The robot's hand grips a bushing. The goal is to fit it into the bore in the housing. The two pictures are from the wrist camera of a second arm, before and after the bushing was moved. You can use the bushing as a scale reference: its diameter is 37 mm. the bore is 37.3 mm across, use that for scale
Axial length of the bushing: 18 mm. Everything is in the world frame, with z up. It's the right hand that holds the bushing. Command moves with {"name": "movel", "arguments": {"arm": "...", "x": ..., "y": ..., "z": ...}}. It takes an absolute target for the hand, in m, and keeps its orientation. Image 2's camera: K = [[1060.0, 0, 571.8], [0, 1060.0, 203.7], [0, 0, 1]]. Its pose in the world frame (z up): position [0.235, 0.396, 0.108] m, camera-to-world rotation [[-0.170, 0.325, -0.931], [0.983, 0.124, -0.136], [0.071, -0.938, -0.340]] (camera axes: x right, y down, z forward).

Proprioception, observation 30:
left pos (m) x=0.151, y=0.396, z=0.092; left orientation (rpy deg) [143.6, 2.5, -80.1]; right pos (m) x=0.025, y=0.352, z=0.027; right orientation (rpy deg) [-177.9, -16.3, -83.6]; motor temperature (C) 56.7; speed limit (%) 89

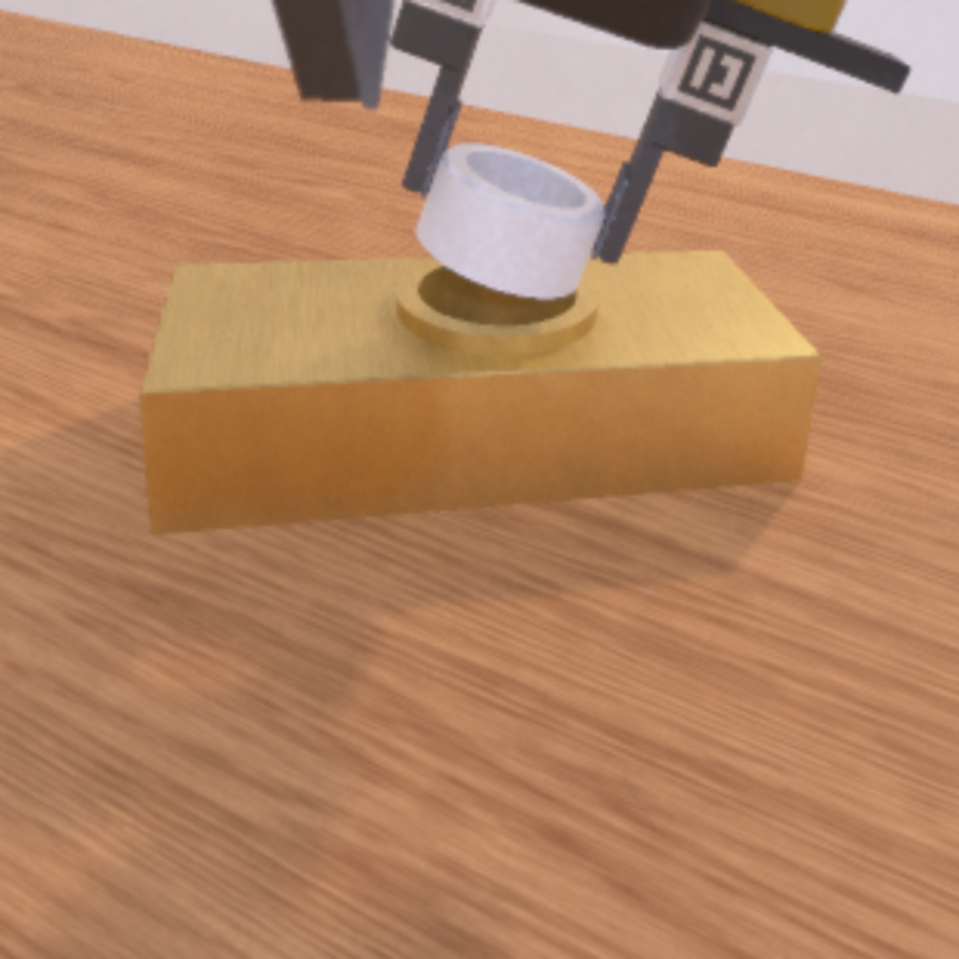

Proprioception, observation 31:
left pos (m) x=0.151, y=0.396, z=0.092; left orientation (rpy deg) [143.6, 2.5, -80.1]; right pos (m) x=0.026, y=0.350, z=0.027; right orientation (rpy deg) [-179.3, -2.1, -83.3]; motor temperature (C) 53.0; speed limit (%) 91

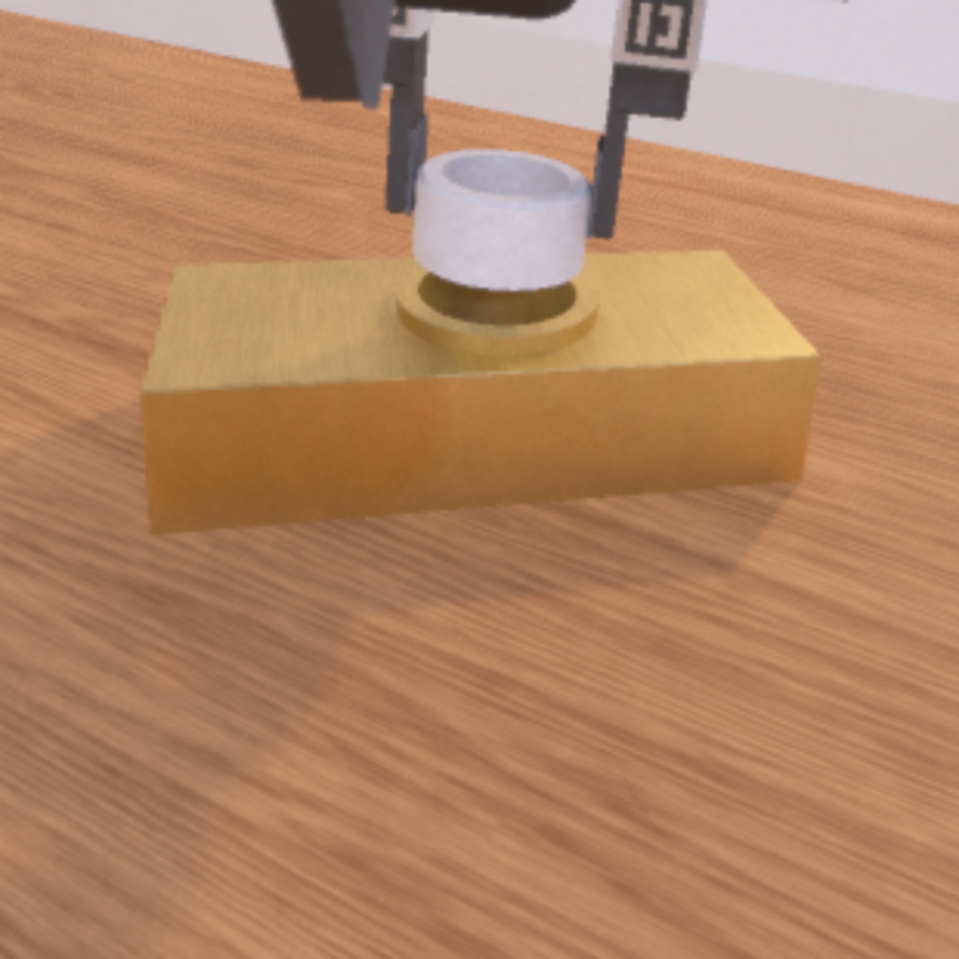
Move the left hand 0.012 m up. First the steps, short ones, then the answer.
Now at x=0.151, y=0.396, z=0.092
Move by x=0.000, y=0.000, z=0.012
x: 0.151 + 0.000 = 0.151
y: 0.396 + 0.000 = 0.396
z: 0.092 + 0.012 = 0.104
Answer: {"name": "movel", "arguments": {"arm": "left", "x": 0.151, "y": 0.396, "z": 0.104}}

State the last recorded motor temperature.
53.0 C
